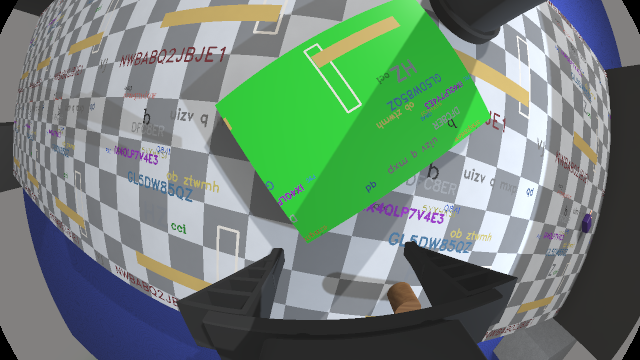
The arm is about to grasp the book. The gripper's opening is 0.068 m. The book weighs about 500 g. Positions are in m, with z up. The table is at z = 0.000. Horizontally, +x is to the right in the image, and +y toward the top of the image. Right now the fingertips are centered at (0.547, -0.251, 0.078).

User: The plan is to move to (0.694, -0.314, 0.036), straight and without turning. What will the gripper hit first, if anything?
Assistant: Nothing
